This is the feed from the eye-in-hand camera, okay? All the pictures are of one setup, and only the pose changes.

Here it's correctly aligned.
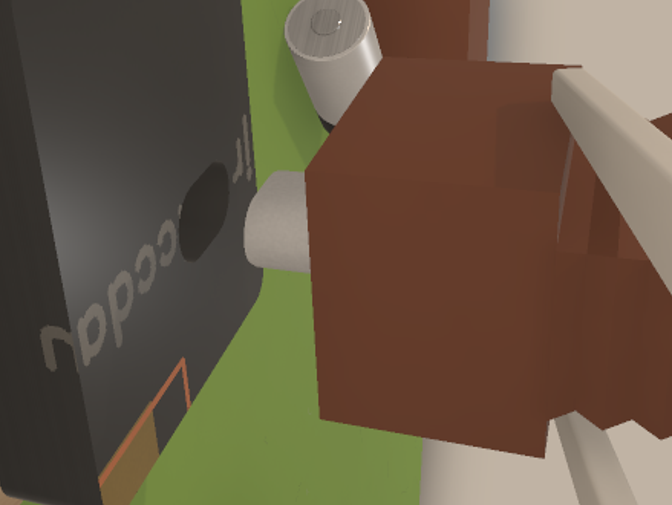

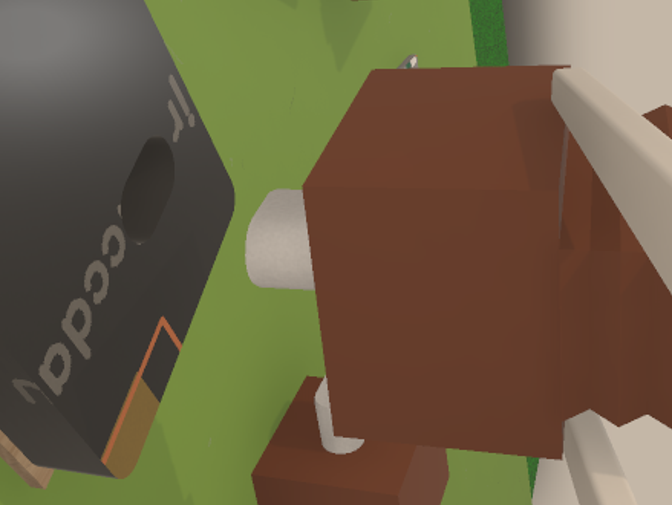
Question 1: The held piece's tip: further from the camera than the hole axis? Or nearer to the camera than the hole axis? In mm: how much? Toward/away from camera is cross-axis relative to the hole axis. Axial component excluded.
nearer, 8 mm
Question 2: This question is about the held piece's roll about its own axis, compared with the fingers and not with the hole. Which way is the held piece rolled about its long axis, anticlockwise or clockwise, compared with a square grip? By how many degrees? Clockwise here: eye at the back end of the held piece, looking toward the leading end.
0°
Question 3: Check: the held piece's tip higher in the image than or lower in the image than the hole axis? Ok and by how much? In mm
lower, 9 mm
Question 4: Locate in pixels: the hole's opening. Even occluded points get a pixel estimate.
[149, 188]
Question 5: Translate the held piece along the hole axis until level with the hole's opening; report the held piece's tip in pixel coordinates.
[126, 232]
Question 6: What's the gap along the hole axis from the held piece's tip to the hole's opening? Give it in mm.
30 mm

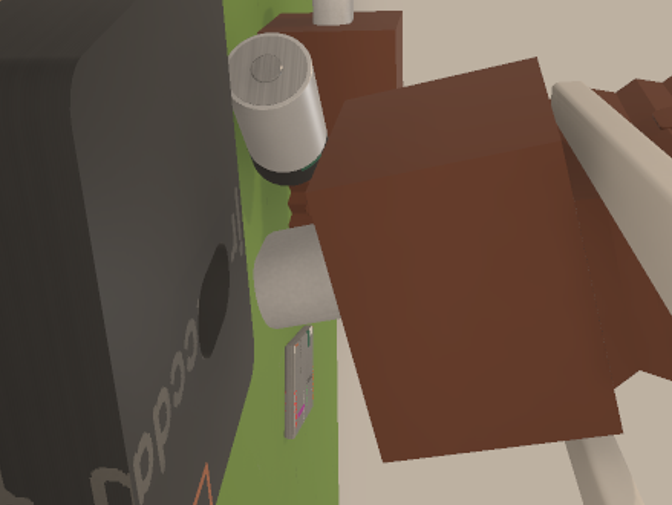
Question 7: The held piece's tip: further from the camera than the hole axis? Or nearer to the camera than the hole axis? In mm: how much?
further, 6 mm
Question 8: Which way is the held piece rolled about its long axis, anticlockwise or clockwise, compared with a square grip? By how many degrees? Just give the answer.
clockwise, 7°
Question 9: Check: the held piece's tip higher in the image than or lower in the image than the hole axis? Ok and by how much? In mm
higher, 4 mm
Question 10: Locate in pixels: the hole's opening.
[214, 298]
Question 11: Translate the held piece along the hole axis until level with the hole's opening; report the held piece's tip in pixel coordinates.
[223, 278]
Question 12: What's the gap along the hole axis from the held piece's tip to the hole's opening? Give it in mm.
9 mm

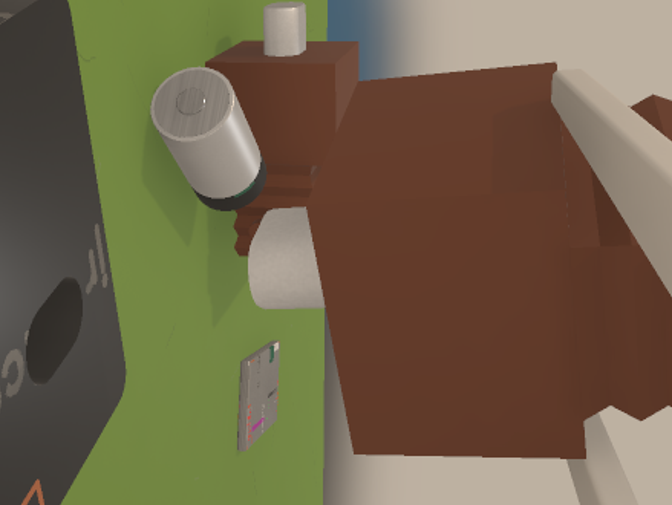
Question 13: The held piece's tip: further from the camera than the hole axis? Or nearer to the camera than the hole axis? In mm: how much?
0 mm
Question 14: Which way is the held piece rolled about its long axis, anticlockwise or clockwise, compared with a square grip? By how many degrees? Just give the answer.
0°
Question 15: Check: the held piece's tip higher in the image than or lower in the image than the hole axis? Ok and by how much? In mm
higher, 16 mm
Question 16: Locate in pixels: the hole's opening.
[56, 329]
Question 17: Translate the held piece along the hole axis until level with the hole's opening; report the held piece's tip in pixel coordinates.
[65, 244]
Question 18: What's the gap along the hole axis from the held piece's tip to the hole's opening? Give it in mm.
40 mm
